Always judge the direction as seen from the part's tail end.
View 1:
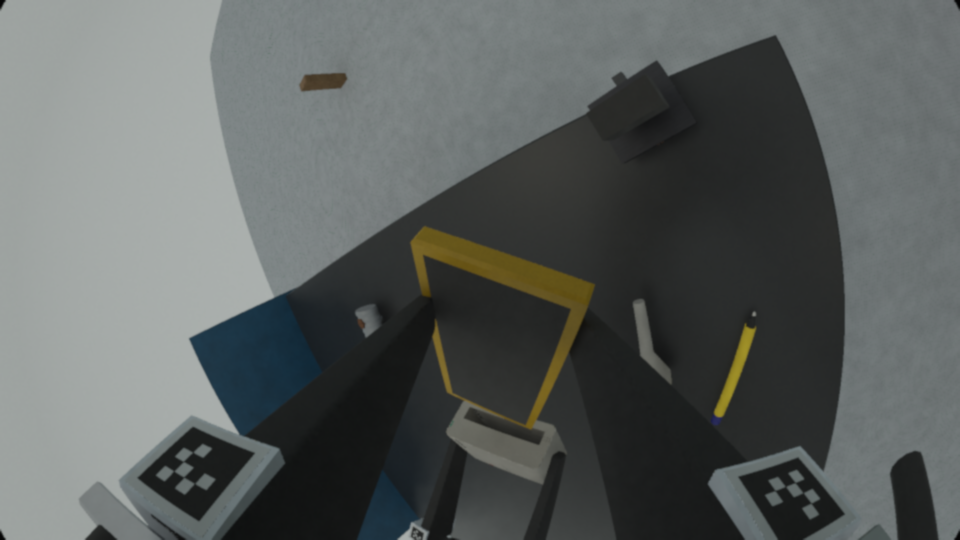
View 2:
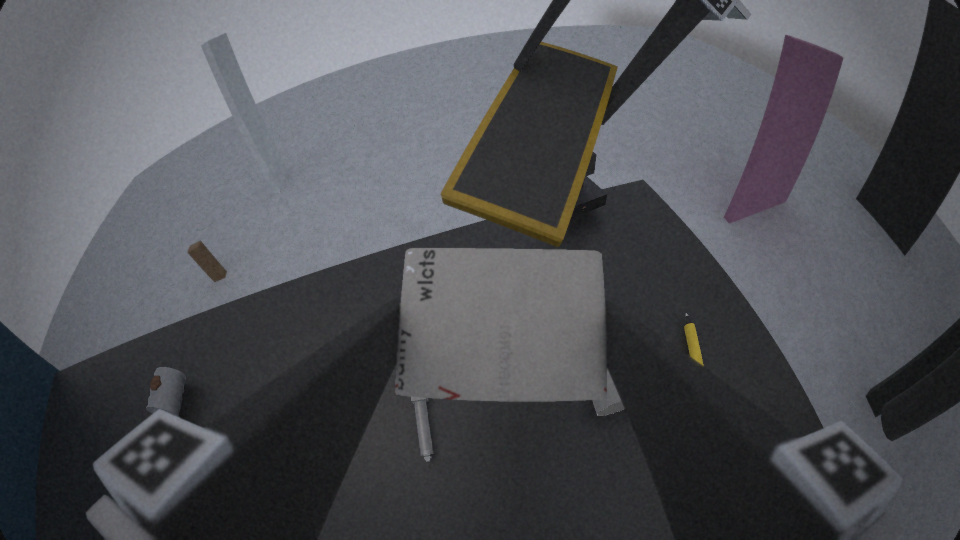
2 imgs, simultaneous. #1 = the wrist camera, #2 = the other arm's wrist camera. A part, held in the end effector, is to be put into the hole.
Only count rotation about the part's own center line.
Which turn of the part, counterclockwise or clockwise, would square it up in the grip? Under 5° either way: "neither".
counterclockwise
